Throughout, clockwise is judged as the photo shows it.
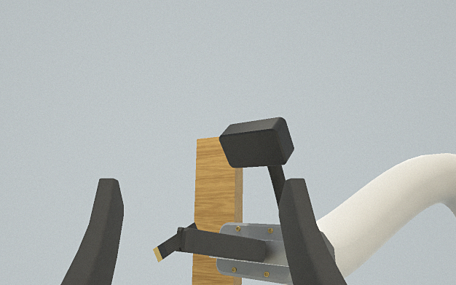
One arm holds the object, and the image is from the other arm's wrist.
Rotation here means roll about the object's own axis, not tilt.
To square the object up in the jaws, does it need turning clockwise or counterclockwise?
clockwise
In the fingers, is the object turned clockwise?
no
